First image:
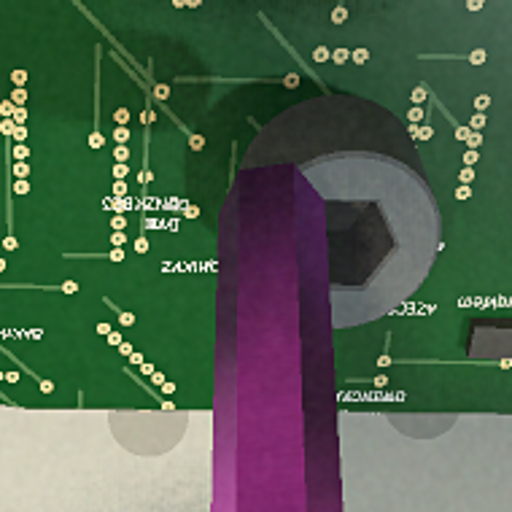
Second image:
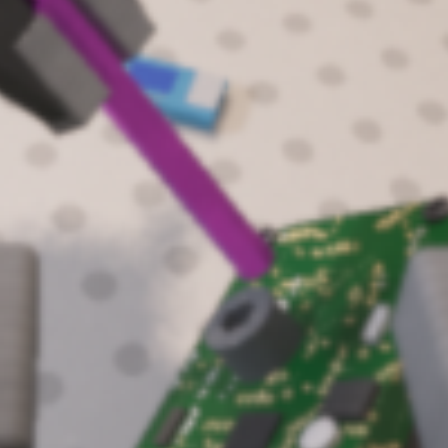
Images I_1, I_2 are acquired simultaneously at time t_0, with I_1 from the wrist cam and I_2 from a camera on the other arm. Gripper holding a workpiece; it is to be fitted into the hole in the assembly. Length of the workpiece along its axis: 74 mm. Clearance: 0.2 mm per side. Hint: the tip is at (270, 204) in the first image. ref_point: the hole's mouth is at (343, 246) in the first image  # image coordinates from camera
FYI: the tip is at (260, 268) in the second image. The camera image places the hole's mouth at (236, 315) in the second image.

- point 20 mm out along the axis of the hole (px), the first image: (377, 379)
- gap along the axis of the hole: 0.49 cm
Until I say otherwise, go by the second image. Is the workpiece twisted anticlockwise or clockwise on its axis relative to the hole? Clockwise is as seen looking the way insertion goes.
anticlockwise
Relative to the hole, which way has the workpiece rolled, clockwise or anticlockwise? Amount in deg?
12 deg anticlockwise
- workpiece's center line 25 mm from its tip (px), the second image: (182, 172)
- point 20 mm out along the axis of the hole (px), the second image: (176, 246)
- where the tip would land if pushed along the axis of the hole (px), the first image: (265, 175)
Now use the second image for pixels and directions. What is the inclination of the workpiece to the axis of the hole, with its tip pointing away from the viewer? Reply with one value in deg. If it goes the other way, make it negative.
-6
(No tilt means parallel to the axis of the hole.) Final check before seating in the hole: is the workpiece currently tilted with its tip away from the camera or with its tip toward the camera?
It is tilted with its tip 6° toward the camera.
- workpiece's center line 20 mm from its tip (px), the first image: (273, 358)
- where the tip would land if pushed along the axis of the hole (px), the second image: (274, 285)
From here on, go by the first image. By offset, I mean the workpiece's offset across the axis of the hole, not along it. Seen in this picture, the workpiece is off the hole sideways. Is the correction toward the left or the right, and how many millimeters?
Toward the right, 4.9 mm
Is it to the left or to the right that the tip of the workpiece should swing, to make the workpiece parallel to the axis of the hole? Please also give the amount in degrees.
5 deg left
